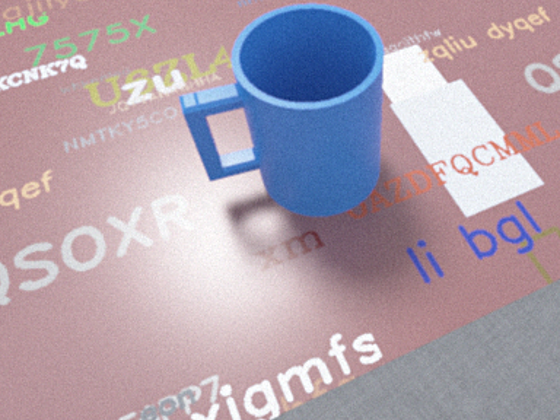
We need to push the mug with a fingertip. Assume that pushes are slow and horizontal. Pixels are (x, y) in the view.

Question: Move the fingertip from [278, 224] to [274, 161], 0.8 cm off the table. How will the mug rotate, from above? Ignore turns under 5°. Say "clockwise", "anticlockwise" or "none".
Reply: clockwise
